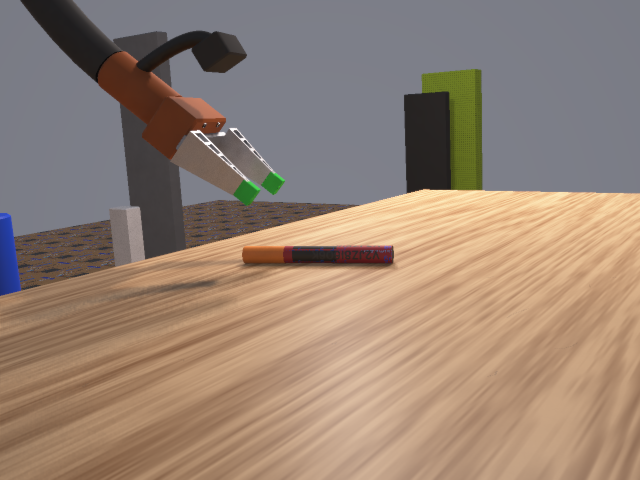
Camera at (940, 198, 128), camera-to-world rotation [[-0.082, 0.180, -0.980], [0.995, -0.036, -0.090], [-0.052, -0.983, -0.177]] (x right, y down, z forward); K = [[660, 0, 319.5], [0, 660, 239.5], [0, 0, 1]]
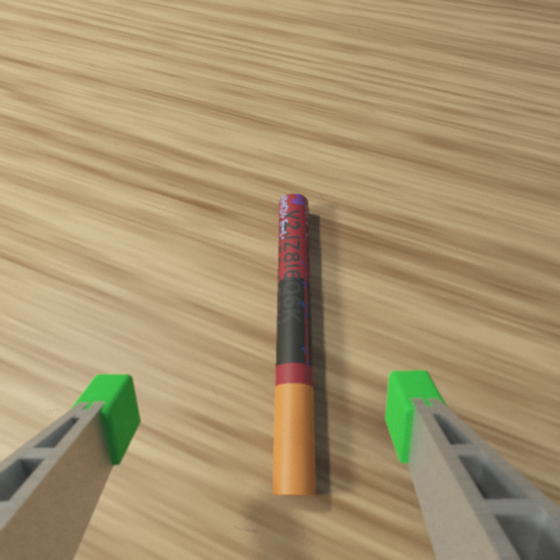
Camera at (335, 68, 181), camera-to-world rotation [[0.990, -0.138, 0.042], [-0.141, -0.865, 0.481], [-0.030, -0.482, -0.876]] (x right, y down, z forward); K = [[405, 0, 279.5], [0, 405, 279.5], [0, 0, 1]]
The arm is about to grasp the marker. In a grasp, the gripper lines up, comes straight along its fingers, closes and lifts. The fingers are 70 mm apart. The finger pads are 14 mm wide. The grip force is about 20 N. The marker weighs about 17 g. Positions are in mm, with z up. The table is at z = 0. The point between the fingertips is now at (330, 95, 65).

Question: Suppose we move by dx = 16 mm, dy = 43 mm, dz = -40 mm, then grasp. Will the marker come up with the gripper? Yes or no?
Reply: No

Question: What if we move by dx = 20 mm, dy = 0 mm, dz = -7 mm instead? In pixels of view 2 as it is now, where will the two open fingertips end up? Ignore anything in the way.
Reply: (211, 394) and (446, 392)

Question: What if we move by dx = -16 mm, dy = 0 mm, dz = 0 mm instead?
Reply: (81, 407) and (331, 404)

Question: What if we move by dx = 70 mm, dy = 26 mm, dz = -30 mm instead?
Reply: (347, 322) and (531, 319)

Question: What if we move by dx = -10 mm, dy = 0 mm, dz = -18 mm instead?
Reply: (127, 416) and (345, 414)
